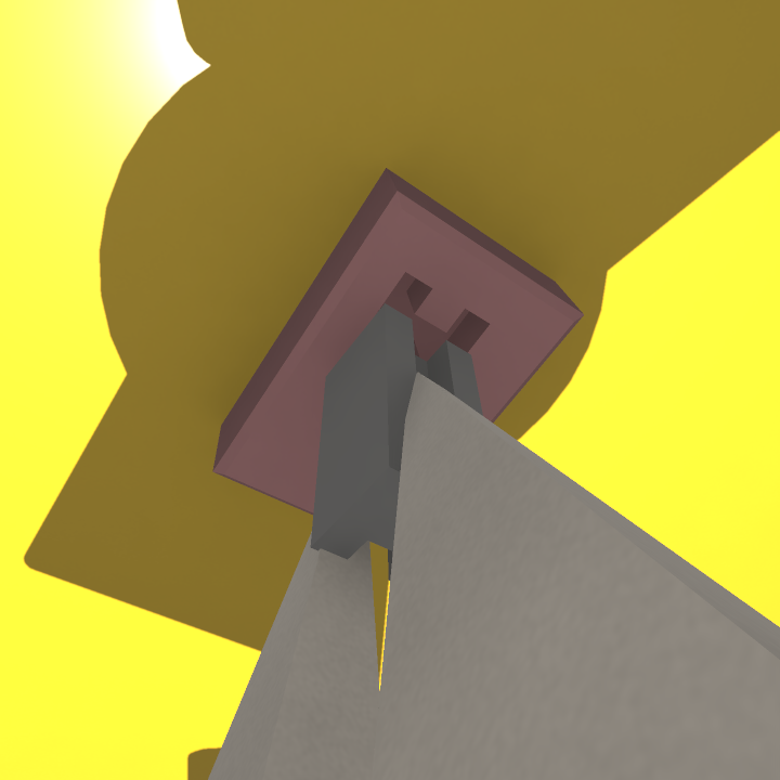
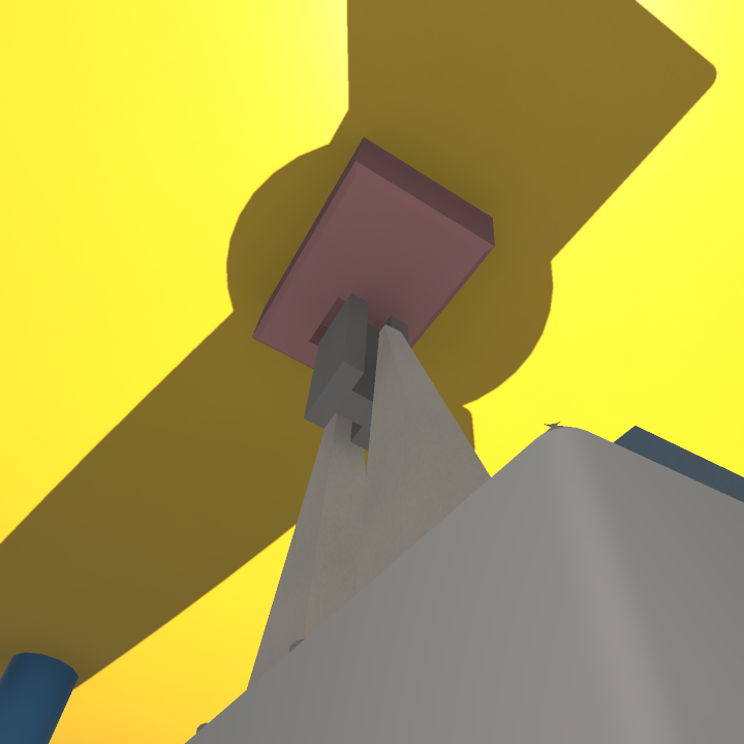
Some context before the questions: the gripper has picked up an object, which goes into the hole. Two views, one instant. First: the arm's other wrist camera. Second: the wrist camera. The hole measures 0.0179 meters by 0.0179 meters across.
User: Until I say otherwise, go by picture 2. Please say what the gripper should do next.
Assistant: Tilt the object's back end 3 deg left and 9 deg away from the camera, pivoting on its leading end. Move the object 3.1 mm left and 3.8 mm away from the camera. Then push it straight in.

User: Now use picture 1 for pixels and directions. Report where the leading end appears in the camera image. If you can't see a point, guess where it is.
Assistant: [397, 366]

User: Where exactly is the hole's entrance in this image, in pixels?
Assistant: [418, 340]

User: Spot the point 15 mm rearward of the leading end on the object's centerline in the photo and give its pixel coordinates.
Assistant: [400, 424]

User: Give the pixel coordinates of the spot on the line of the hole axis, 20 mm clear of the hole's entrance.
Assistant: [438, 399]

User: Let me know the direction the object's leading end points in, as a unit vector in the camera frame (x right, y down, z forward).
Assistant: [-0.02, -0.62, 0.78]

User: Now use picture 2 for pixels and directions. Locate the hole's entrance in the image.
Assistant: [351, 334]

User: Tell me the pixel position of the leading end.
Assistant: [362, 333]

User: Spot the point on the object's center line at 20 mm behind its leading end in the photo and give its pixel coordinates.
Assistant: [359, 371]

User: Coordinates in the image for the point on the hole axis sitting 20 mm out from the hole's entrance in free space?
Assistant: [340, 380]

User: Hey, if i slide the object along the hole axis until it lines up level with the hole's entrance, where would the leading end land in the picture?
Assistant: [364, 326]

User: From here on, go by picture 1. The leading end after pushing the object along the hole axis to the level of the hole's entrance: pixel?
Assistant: [395, 356]

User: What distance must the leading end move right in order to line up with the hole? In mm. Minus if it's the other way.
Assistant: 4.6

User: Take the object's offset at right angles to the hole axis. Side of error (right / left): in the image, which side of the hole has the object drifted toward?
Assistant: Left
